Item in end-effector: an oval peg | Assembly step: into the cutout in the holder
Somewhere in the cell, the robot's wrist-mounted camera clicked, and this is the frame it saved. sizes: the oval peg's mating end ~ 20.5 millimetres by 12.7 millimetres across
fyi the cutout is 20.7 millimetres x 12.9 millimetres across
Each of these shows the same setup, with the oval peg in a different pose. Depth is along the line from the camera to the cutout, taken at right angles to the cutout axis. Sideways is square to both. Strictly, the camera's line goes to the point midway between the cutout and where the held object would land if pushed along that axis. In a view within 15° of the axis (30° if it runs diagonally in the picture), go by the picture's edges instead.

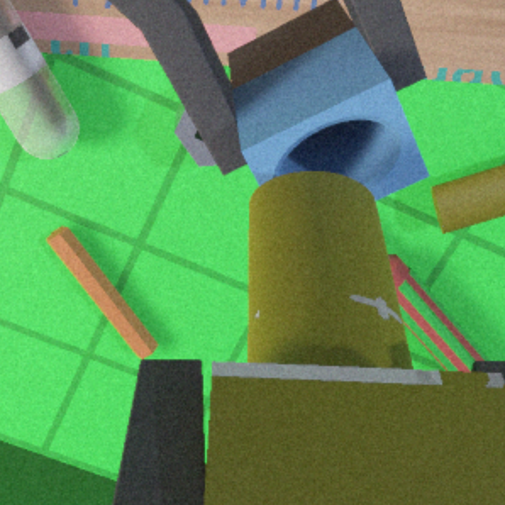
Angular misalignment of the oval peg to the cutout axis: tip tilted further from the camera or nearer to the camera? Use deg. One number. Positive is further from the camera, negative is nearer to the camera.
-4

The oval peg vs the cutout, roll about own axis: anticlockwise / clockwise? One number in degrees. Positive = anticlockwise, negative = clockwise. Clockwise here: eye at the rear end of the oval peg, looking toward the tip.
-28

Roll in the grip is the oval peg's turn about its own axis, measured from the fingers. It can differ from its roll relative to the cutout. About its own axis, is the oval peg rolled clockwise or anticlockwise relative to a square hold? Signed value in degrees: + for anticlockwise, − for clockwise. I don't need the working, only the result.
0
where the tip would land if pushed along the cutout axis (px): (304, 180)

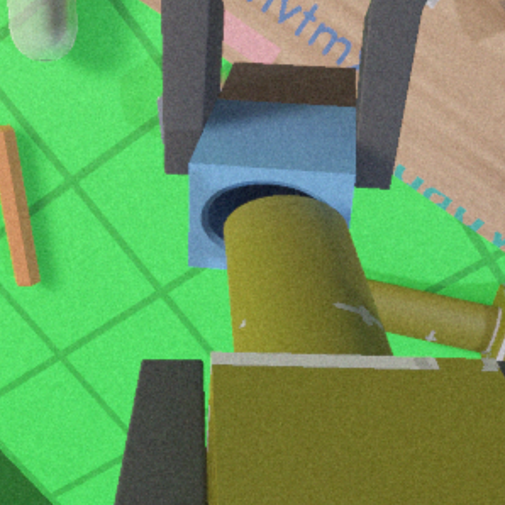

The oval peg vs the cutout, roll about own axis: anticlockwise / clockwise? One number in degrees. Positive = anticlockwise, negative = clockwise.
-1

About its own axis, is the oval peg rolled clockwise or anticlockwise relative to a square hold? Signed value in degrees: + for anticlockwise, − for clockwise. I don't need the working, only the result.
-1
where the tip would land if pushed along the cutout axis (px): (286, 226)

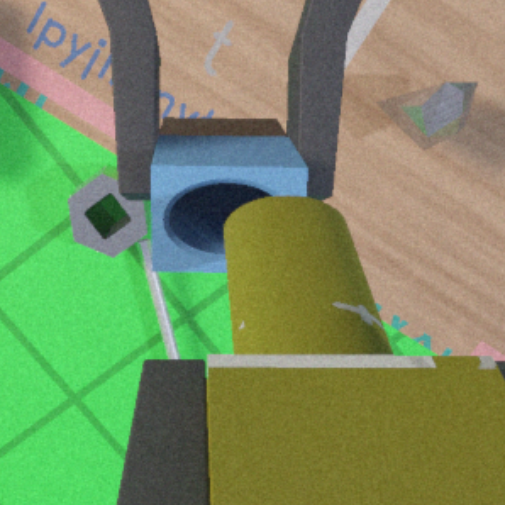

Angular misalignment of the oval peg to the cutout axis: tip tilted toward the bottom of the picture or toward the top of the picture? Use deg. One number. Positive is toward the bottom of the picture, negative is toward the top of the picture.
-11

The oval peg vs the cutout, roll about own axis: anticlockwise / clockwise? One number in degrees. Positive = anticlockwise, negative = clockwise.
0

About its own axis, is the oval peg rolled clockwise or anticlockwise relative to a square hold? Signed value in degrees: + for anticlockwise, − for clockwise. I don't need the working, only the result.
0
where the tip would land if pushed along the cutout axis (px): (280, 217)

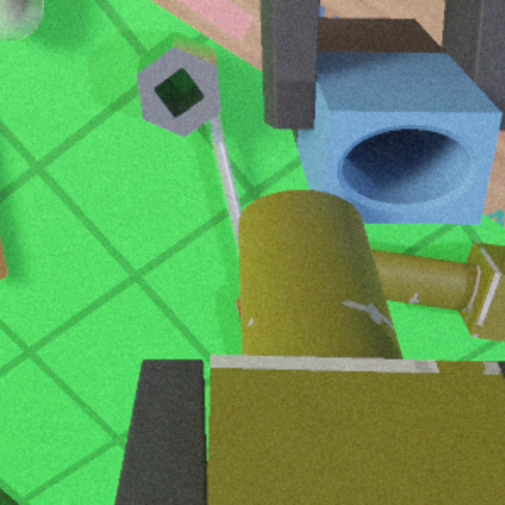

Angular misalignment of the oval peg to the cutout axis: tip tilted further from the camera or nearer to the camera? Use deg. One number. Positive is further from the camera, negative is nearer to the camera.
0

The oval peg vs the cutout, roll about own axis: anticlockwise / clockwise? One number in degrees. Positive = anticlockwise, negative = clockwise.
0

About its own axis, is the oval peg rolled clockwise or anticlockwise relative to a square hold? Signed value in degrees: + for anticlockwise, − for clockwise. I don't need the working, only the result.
0
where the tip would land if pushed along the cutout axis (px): (299, 220)

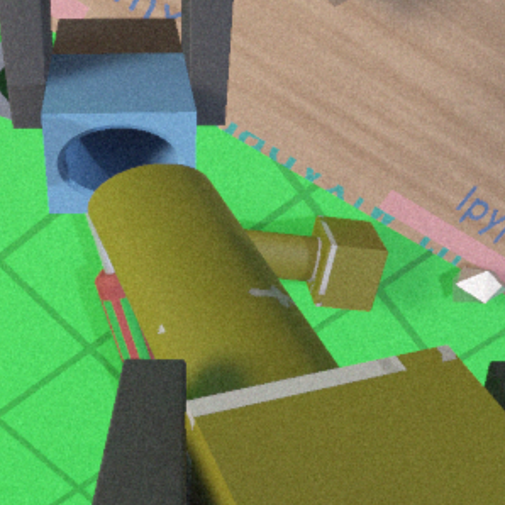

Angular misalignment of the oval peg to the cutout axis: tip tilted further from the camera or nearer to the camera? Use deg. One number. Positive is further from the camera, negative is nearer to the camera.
-7

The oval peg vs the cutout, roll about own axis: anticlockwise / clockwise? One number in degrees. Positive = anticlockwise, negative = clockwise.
0

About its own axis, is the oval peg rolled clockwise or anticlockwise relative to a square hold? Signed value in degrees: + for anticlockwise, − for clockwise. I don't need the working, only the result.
-1
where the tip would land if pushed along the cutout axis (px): (146, 146)

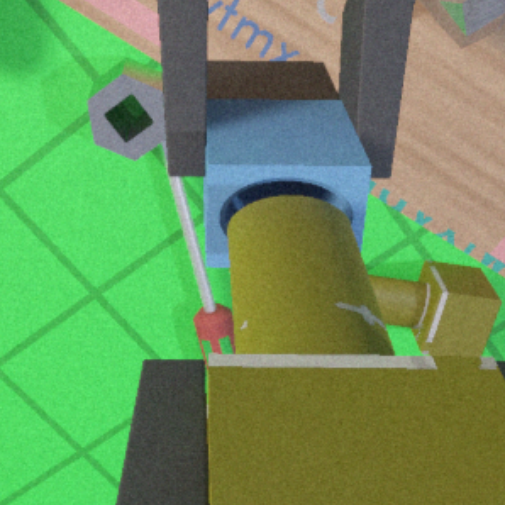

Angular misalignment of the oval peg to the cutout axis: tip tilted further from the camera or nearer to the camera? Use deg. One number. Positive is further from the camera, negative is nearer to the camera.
0

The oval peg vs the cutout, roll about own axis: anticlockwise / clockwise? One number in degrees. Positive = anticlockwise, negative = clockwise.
0

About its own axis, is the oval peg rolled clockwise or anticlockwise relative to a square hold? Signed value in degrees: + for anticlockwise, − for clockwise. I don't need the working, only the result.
0
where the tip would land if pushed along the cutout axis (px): (286, 218)

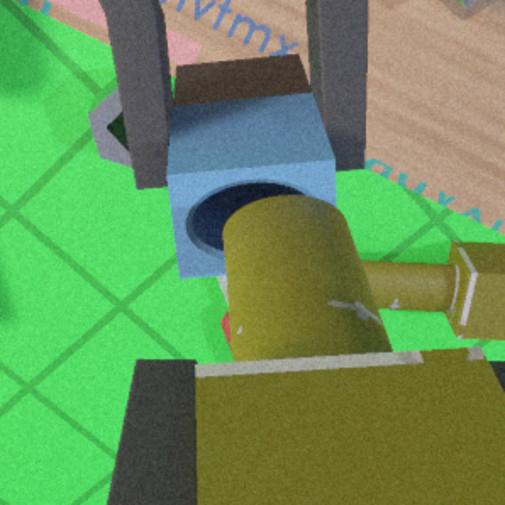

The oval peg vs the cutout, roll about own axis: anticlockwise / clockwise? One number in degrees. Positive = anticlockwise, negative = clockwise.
-2

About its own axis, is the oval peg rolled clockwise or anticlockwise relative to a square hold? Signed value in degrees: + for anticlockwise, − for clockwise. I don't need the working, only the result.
+5
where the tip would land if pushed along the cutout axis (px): (284, 230)

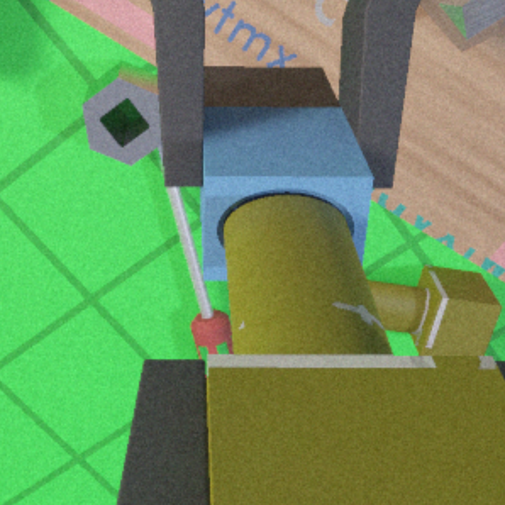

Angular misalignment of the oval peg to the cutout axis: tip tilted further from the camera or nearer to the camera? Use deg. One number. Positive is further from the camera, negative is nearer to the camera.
0

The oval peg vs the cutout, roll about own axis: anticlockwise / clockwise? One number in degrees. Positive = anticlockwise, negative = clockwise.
0

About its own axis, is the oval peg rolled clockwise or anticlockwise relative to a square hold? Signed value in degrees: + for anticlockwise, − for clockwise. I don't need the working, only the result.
0
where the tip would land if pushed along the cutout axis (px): (285, 230)
